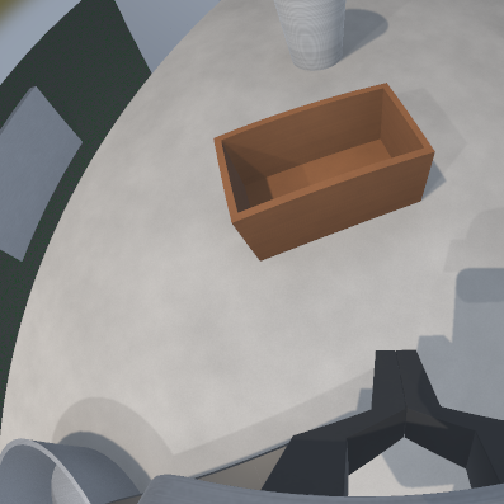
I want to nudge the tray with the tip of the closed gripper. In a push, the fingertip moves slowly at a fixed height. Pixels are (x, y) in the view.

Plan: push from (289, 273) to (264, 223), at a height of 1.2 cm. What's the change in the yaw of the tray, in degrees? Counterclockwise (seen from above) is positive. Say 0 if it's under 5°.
-16
